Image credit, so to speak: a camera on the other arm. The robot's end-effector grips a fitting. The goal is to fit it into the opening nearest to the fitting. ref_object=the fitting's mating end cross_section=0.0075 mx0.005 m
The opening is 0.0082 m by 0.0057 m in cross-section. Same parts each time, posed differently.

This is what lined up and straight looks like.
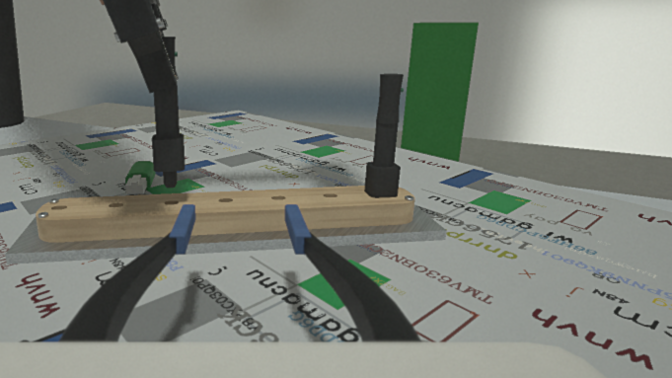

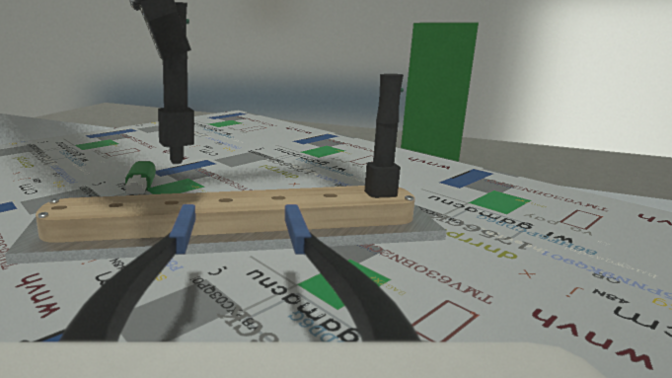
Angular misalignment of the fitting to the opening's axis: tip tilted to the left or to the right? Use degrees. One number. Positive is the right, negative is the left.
-2

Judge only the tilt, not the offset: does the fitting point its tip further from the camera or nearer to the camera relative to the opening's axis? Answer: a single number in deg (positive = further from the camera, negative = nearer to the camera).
+2

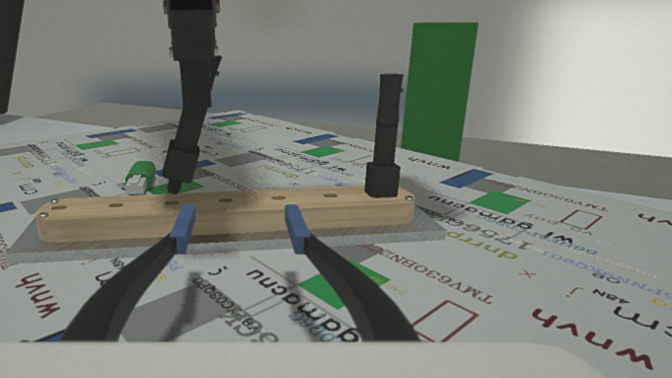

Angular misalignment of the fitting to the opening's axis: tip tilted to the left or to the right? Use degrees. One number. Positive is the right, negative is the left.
-16

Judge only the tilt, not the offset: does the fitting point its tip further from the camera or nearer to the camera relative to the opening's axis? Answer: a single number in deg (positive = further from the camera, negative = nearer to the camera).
+9

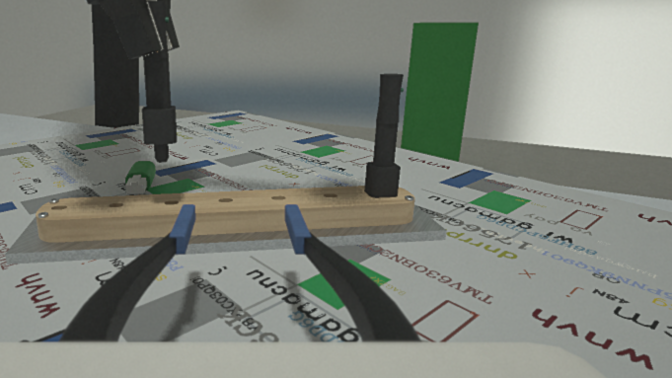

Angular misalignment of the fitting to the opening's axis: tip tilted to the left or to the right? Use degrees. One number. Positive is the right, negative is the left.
0

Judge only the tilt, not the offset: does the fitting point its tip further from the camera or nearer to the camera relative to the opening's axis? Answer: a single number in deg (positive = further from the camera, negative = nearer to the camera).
-1

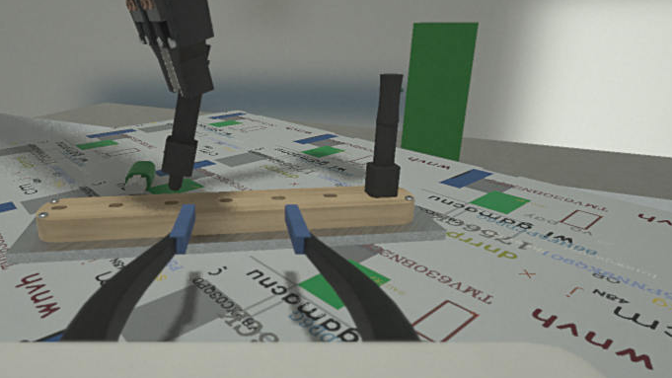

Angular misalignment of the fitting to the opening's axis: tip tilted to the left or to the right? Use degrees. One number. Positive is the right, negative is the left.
-11

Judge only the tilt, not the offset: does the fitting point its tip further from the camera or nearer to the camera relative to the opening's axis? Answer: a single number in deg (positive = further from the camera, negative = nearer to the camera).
+2
